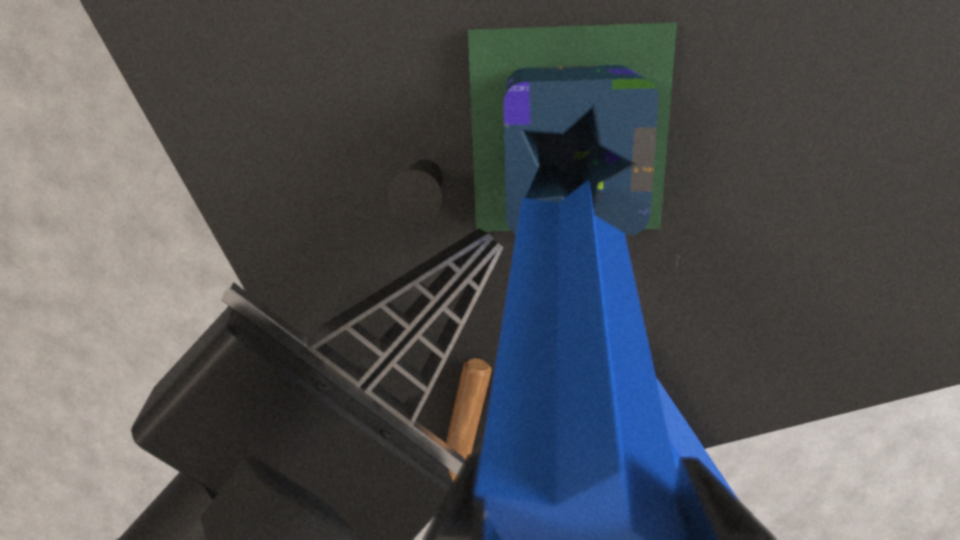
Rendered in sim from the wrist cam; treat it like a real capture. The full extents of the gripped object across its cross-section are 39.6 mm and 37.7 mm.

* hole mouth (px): [572, 166]
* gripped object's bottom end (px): [566, 230]
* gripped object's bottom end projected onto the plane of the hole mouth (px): [564, 216]
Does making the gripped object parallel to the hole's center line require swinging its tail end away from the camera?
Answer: no
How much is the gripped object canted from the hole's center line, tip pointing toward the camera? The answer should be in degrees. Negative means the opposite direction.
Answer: 3
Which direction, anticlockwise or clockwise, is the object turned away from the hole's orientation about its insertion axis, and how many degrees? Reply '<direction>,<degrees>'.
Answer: clockwise,2
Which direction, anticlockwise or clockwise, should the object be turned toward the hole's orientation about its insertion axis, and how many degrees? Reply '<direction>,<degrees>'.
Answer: anticlockwise,2
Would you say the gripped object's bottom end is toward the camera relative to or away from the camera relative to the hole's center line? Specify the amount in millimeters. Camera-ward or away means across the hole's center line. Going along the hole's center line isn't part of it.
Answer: 18.7 mm away
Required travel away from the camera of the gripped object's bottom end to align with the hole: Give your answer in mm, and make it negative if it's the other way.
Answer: -18.7
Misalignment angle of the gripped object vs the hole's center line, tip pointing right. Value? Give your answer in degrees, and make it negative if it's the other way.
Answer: 4
